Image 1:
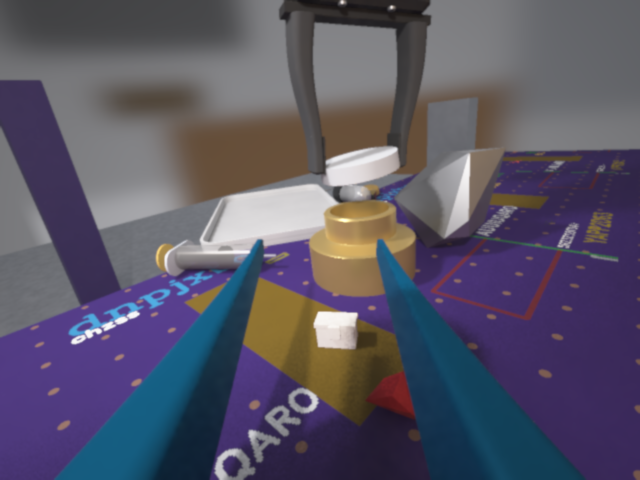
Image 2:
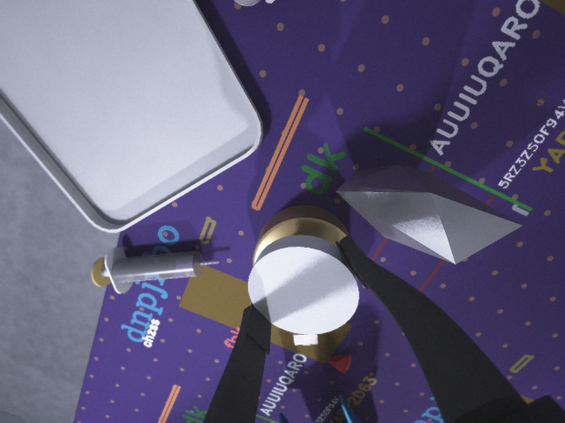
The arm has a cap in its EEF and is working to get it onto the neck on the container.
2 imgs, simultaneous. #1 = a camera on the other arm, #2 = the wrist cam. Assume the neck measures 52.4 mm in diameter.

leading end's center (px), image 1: (360, 173)
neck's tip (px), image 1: (359, 208)
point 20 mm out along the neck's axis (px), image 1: (357, 181)
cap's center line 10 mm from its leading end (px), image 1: (357, 160)
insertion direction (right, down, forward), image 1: [0.11, 0.93, 0.35]
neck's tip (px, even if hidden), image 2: (305, 283)
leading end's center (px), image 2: (303, 279)
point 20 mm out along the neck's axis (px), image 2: (305, 302)
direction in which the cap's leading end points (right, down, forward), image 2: [0.17, -0.41, 0.90]
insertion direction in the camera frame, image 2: [0.06, -0.34, 0.94]
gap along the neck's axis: 22.6 mm
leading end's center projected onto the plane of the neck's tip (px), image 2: (303, 259)
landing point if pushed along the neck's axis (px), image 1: (361, 202)
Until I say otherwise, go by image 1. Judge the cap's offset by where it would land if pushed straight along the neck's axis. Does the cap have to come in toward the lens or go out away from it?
in
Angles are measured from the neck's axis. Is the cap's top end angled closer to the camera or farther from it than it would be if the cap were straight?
It's angled closer to the camera.
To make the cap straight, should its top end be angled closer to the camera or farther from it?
It should be angled farther from the camera.
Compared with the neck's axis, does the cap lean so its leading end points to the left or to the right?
right
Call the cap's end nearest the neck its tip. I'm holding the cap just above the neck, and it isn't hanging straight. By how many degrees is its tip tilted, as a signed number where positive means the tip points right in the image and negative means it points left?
7°
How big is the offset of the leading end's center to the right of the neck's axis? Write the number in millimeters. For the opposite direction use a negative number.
+2.4
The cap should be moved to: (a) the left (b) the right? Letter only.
a
